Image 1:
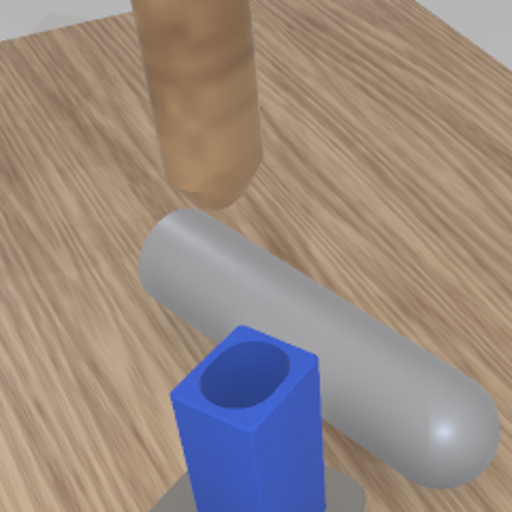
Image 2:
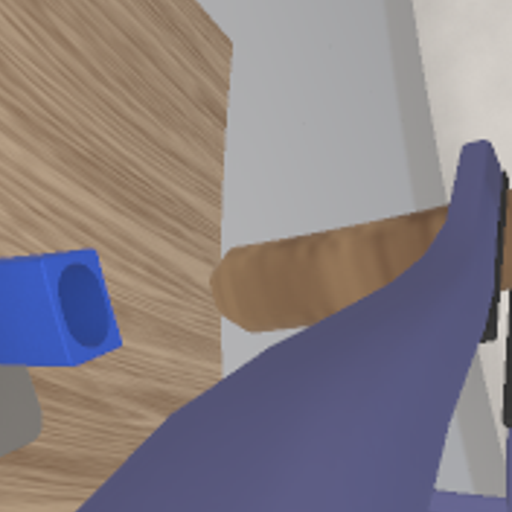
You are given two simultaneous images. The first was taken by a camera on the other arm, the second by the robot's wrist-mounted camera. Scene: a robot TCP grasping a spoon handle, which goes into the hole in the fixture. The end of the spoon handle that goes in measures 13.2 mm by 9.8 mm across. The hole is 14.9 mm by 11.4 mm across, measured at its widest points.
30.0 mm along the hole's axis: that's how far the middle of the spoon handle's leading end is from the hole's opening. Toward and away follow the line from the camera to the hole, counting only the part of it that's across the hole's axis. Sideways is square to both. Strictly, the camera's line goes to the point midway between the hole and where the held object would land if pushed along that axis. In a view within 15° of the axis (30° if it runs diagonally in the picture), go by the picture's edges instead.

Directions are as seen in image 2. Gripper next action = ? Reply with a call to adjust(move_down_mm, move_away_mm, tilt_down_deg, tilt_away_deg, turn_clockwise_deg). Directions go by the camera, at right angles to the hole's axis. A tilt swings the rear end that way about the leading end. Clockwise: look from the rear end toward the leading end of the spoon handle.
adjust(0.0, 0.3, 0, 0, 0)
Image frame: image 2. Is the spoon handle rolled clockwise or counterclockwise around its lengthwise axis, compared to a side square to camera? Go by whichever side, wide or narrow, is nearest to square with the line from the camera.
counterclockwise
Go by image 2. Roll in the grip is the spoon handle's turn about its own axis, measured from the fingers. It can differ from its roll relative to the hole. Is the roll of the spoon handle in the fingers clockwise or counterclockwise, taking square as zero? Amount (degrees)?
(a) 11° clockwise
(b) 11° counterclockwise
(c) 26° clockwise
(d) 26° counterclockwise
c
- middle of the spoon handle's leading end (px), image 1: (218, 192)
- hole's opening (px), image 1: (245, 373)
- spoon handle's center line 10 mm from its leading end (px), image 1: (207, 112)
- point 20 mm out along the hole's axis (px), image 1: (229, 261)
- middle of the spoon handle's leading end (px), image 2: (223, 292)
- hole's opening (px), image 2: (84, 305)
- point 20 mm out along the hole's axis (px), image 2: (172, 298)
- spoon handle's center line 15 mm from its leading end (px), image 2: (310, 280)
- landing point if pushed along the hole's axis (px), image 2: (83, 305)
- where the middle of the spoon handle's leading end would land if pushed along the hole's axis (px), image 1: (243, 373)
